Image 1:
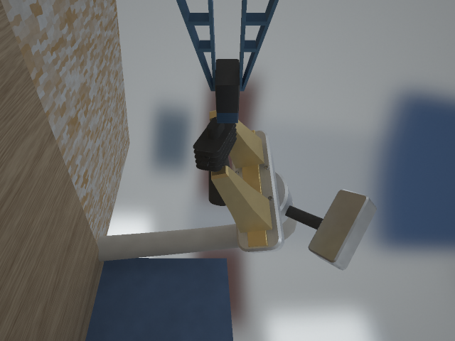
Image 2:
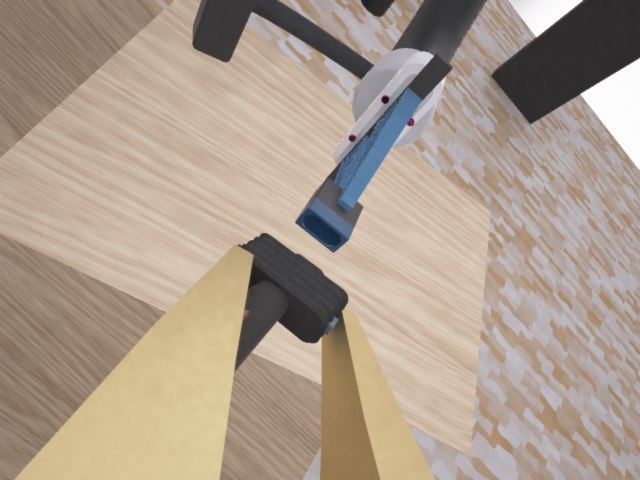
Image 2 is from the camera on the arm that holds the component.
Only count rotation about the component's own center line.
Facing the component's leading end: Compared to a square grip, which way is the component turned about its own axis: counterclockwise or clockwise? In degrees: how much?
clockwise, 19 degrees
